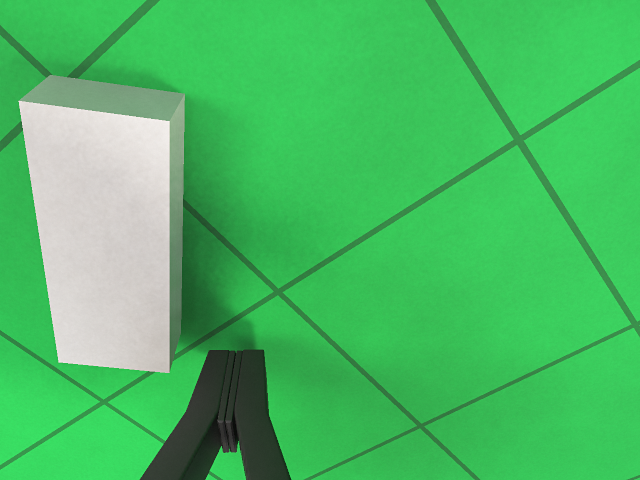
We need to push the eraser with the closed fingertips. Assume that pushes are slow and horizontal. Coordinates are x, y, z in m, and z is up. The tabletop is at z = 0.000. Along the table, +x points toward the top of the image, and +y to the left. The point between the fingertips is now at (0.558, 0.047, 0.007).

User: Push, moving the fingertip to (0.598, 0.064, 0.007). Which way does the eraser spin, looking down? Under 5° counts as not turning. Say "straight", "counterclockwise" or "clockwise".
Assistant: straight

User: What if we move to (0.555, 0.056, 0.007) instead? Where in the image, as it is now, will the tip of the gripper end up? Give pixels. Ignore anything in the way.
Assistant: (203, 372)
